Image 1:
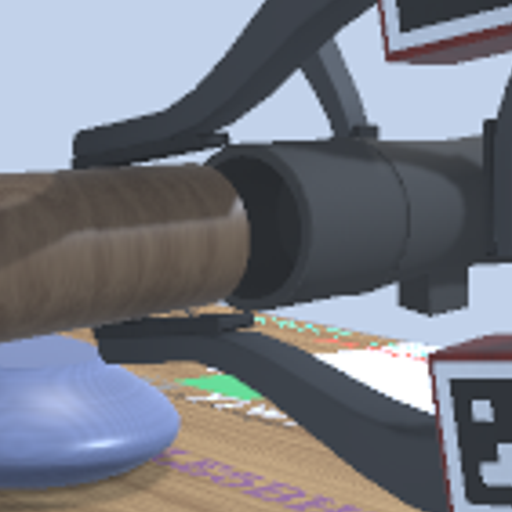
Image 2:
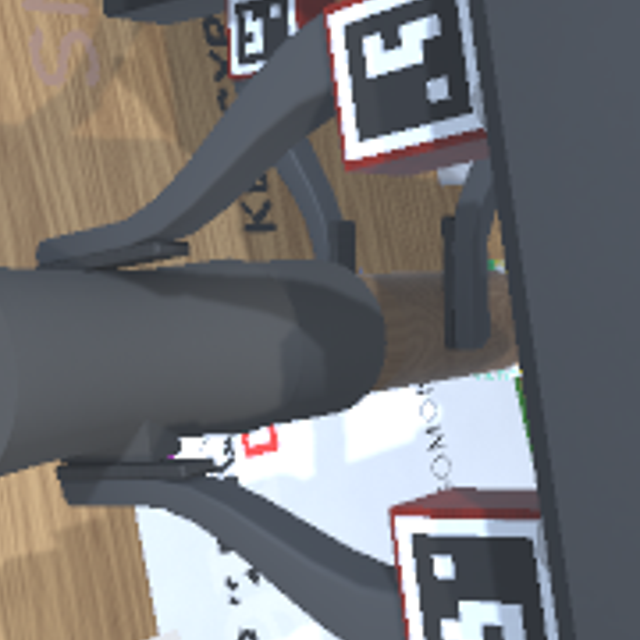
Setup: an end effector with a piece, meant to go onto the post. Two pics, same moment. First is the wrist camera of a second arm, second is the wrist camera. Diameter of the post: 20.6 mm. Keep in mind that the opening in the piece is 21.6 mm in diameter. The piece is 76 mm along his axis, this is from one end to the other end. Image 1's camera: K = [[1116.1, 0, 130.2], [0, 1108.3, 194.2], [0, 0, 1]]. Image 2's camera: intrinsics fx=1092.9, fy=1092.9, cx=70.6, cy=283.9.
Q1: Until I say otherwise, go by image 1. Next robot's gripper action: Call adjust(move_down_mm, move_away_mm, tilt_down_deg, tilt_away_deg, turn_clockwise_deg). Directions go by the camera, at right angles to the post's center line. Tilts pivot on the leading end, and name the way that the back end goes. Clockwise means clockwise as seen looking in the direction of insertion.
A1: adjust(0.1, 0.2, 0, 0, 0)
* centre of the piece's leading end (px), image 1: [244, 227]
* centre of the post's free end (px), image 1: [195, 234]
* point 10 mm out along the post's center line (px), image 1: [242, 229]
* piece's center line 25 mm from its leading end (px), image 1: [347, 215]
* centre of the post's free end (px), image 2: [351, 334]
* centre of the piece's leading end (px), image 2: [318, 337]
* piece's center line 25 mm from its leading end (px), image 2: [221, 347]
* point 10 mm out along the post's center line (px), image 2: [318, 338]
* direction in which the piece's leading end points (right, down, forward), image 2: [0.73, -0.02, 0.69]
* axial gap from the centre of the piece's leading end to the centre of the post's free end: 10 mm
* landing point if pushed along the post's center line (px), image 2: [352, 333]
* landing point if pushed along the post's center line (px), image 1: [195, 233]
